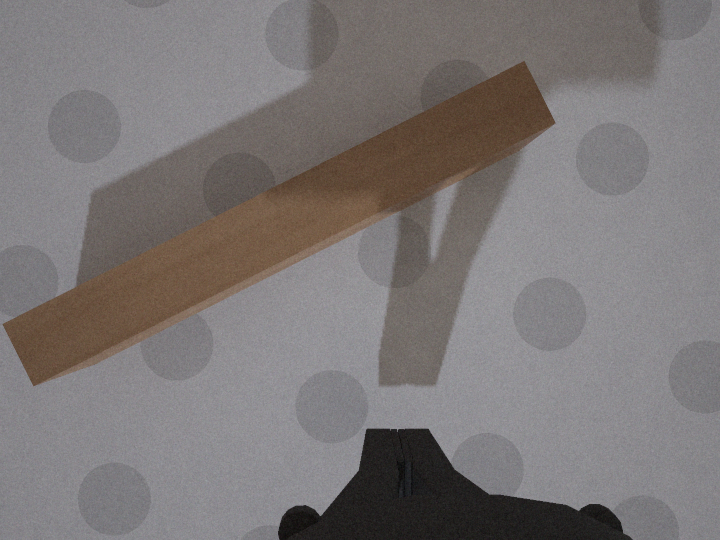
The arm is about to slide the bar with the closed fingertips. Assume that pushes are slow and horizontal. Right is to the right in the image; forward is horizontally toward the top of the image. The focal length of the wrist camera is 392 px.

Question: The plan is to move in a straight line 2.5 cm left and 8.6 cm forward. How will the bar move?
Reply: It slides, and turns counterclockwise by about 25° (seen from above).

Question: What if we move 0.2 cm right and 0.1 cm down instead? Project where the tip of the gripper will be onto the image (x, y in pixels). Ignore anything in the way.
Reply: [402, 444]

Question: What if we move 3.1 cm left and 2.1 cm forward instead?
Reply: [285, 370]
